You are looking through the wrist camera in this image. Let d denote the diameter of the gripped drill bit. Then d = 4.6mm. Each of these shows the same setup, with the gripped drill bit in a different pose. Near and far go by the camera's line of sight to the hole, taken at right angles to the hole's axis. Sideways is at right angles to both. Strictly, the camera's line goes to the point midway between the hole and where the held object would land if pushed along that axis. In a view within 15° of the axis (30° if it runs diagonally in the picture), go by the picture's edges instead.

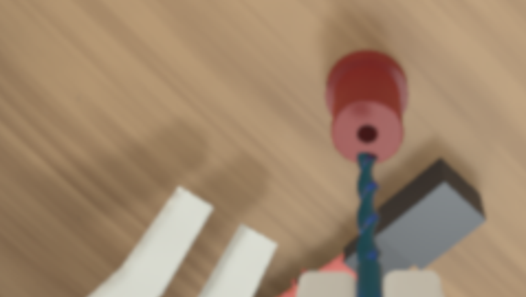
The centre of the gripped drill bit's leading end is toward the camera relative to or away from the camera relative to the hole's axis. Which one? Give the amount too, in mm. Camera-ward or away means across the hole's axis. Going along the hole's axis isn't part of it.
0.0 mm
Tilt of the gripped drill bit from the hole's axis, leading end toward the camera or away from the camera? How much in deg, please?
0°
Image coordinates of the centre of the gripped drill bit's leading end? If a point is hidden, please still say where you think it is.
(367,156)
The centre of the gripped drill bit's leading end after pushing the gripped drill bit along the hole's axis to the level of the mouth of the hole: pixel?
(367,134)
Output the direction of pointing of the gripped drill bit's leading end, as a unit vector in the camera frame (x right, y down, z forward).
[-0.01, -0.32, 0.95]

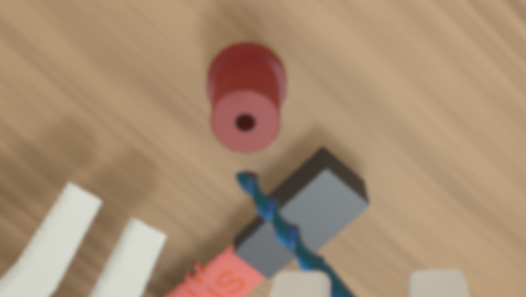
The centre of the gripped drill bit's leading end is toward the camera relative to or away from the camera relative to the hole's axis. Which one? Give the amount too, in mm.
Away, 2.6 mm
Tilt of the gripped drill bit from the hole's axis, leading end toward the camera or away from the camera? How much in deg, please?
Away, 4°
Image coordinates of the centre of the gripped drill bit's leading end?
(245,175)
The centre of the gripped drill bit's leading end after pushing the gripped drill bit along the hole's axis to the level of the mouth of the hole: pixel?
(246,132)
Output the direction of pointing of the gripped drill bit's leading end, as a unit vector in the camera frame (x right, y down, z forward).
[-0.43, -0.25, 0.87]

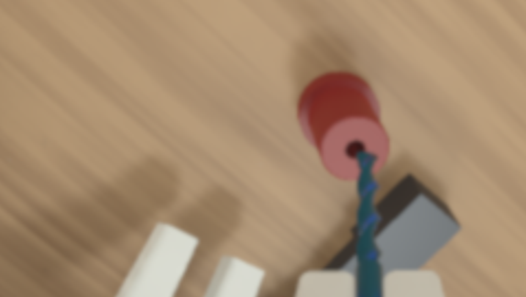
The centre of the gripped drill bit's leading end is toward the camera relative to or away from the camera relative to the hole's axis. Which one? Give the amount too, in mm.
Toward, 3.6 mm
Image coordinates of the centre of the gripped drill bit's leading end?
(367,156)
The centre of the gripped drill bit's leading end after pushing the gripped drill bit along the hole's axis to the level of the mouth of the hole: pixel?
(356,133)
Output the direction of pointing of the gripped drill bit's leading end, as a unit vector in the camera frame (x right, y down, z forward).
[-0.01, -0.32, 0.95]

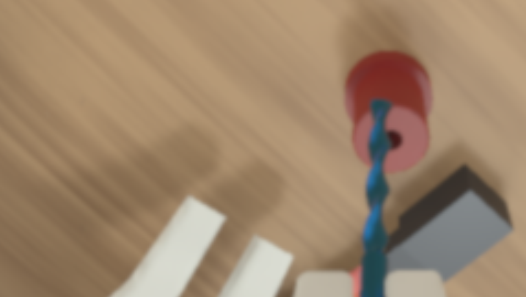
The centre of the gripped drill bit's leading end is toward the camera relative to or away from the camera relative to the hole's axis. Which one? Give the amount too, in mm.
Toward, 9.0 mm
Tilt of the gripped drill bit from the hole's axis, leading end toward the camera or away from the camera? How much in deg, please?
Toward, 16°
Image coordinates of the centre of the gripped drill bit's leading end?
(381,102)
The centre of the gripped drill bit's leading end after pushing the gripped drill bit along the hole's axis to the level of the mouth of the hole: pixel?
(381,101)
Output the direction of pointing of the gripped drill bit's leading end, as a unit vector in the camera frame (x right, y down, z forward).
[0.04, -0.57, 0.82]
